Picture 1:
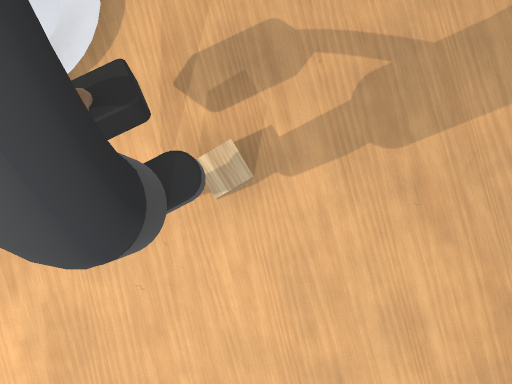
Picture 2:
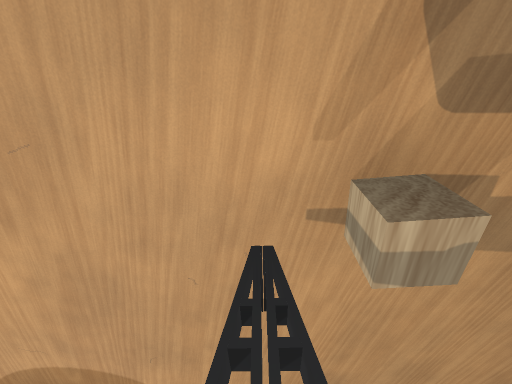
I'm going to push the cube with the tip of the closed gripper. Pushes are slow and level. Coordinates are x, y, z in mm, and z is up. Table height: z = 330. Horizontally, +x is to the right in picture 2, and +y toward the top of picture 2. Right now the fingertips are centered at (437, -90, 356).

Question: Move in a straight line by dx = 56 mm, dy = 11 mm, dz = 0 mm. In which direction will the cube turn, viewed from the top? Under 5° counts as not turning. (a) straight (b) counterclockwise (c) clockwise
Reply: c

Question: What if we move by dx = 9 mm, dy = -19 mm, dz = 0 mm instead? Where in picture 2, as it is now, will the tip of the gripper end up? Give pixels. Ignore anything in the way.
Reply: (283, 286)

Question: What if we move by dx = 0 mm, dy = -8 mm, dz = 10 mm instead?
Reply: (262, 287)
